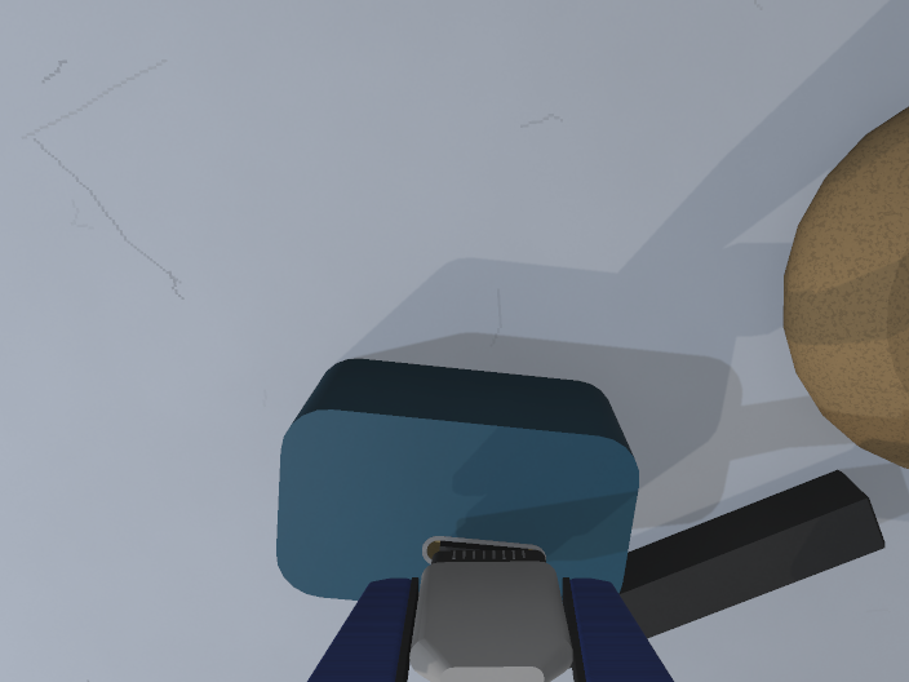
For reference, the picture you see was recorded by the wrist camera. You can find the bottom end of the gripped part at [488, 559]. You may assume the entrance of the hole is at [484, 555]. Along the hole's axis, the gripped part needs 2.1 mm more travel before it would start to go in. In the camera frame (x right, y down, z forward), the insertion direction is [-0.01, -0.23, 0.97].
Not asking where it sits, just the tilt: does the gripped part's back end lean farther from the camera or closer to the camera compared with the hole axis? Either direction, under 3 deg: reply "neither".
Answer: Closer

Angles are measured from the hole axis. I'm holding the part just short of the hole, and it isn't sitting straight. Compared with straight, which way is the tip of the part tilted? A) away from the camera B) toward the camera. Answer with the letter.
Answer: A

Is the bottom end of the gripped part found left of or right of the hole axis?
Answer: Right

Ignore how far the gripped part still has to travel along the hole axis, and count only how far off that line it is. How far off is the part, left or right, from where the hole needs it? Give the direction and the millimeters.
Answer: 1 mm right

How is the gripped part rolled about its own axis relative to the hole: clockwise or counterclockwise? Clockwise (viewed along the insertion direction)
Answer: Counterclockwise

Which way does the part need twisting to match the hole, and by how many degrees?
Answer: Clockwise, 6.2°

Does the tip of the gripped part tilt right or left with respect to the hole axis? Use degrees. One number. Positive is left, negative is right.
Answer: 0.7
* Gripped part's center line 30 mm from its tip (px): [491, 643]
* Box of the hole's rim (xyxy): [426, 539, 541, 571]
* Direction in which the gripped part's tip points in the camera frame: [-0.02, -0.13, 0.99]
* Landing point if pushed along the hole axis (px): [488, 554]
